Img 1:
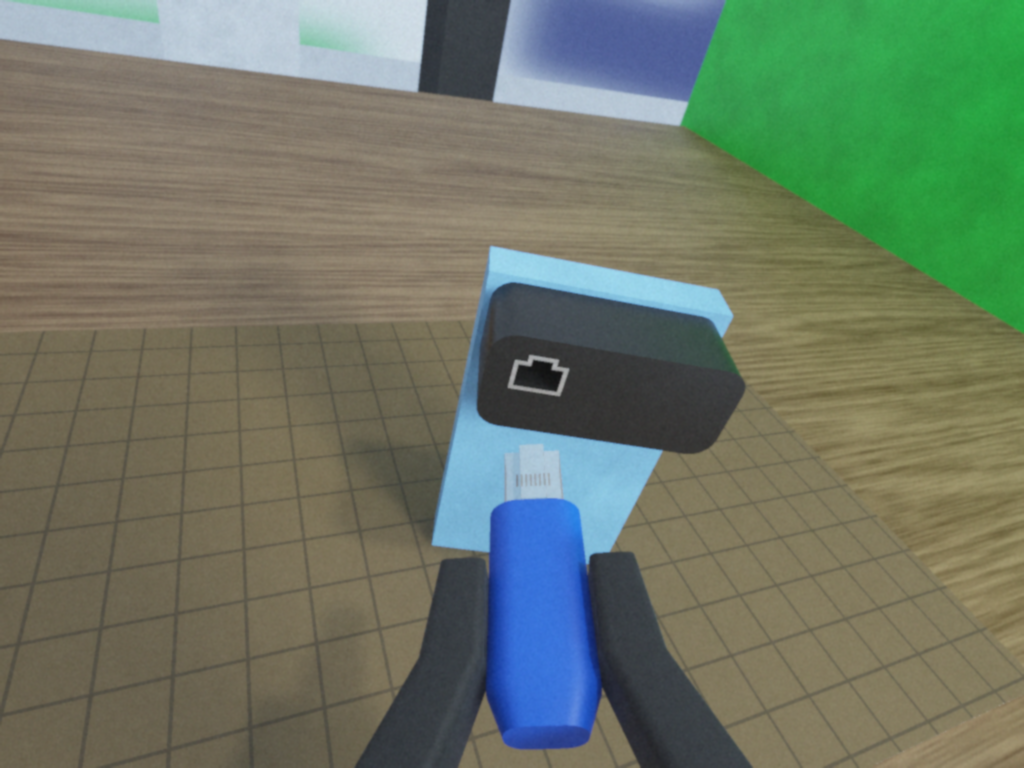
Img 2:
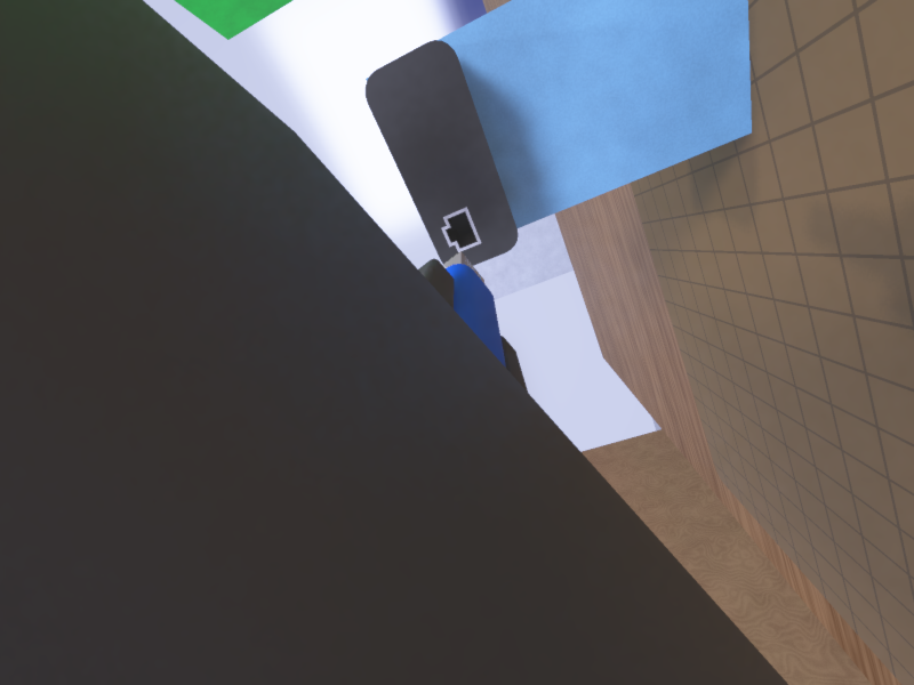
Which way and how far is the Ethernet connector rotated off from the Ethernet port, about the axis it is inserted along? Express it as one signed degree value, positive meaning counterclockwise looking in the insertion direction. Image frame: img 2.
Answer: +15°
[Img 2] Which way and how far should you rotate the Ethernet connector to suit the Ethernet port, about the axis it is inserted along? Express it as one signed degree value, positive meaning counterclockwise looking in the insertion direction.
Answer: -15°
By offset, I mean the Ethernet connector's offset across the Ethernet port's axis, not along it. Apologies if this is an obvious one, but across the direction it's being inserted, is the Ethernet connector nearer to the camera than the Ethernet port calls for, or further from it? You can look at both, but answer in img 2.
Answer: further
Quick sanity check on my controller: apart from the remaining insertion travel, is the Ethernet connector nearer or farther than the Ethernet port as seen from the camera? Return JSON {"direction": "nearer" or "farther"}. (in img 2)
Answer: {"direction": "farther"}
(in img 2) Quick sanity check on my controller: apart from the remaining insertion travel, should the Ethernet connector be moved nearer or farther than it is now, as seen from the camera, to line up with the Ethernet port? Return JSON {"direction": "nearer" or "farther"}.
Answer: {"direction": "nearer"}
